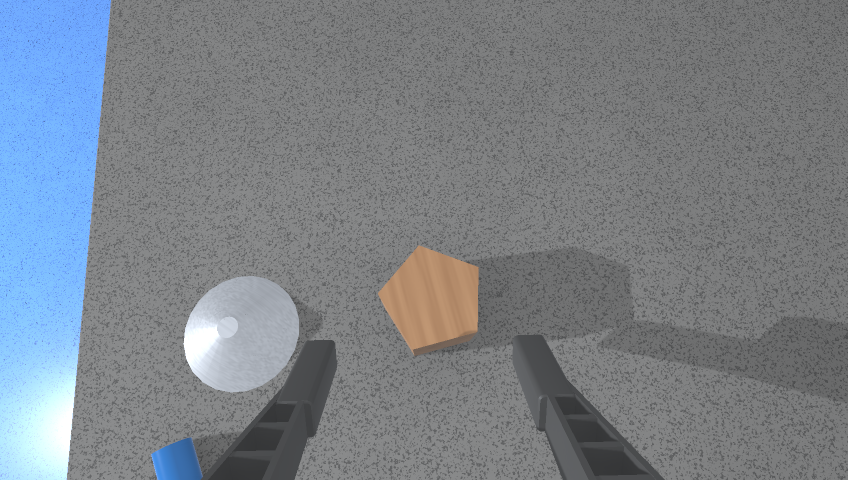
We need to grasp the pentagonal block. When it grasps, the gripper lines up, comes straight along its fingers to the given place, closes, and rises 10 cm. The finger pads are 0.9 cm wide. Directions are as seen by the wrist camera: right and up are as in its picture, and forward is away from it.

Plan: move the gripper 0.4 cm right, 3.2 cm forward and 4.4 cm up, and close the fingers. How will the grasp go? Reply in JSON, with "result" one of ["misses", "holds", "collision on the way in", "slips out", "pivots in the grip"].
{"result": "misses"}

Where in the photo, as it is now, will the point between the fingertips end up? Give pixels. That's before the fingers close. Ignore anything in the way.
[433, 233]

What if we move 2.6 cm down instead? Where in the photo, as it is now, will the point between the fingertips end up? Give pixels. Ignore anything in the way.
[424, 422]

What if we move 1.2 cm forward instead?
[424, 343]
